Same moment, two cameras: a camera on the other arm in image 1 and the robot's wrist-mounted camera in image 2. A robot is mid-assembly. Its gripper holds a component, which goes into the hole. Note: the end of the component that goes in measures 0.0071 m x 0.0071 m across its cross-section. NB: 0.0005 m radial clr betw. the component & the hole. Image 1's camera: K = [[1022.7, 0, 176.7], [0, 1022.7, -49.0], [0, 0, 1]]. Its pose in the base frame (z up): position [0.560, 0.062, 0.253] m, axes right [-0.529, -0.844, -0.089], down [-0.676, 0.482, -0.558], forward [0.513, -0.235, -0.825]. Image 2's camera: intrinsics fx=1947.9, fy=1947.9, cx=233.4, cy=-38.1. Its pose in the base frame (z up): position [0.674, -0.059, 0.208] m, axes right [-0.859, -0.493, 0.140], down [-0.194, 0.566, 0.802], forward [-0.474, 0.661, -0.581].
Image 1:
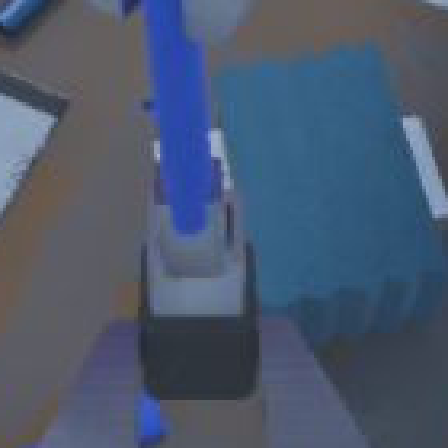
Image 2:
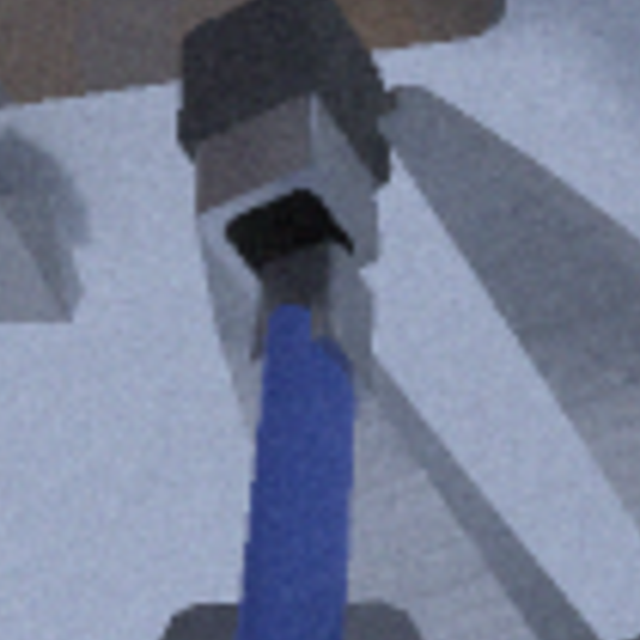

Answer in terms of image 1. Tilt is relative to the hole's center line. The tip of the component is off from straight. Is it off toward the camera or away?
toward

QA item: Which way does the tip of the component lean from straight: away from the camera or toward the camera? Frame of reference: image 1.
The tip leans 4° toward the camera.

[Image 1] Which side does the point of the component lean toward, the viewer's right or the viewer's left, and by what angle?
The viewer's right, 3°

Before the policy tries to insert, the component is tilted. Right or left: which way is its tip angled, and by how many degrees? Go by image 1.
Right, 3 degrees

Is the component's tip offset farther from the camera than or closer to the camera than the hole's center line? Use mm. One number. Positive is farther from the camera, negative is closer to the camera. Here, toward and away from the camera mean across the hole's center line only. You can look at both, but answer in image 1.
-5

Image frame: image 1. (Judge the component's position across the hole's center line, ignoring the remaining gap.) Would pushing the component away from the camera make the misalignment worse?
No

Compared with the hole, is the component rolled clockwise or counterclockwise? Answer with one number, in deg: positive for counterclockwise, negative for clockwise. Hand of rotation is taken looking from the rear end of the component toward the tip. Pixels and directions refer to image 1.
-1
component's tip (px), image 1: (195, 254)
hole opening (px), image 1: (196, 225)
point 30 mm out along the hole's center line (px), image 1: (190, 13)
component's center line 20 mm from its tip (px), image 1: (181, 109)
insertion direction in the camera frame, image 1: [0.03, 0.83, 0.56]
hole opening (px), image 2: (288, 239)
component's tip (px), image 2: (317, 283)
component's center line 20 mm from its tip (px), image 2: (303, 477)
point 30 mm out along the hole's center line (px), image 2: (300, 558)
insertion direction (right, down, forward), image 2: [0.00, -0.55, 0.84]
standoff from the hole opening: 1 mm
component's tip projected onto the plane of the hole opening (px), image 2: (317, 278)
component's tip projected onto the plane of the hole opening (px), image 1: (195, 258)

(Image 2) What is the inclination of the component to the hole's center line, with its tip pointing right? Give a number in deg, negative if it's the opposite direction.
+5

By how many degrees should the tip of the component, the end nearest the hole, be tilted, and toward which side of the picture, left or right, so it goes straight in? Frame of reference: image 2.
5° to the left
